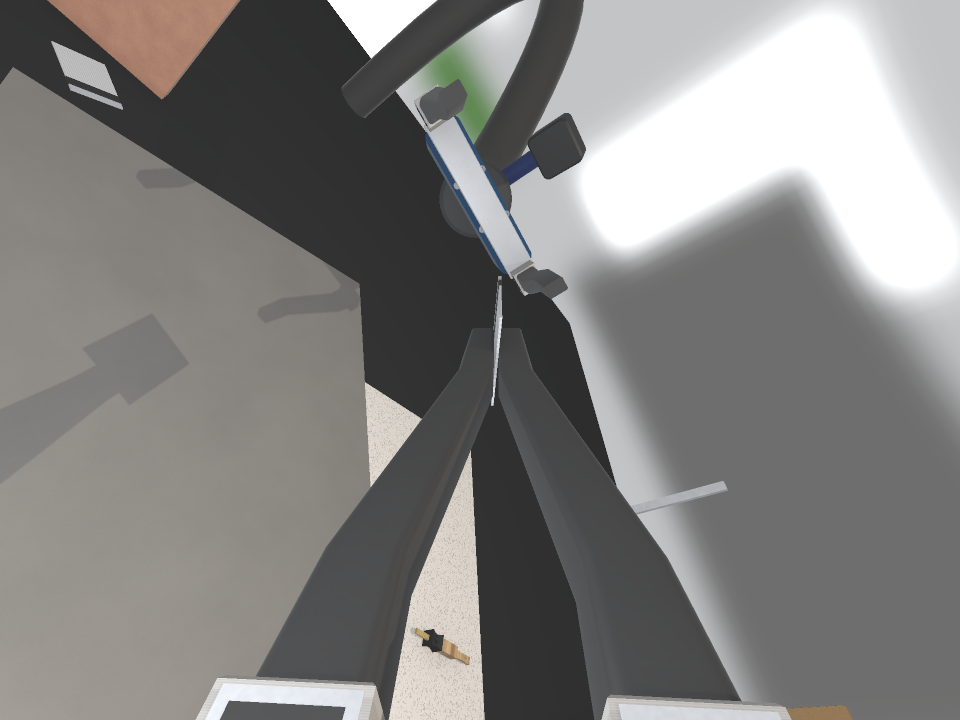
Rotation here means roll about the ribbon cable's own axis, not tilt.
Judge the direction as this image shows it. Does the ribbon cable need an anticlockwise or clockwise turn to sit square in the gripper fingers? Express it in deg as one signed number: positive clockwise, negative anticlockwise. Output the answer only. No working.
-5

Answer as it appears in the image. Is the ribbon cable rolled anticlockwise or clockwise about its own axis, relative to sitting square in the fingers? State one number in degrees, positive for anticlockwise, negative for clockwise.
-5
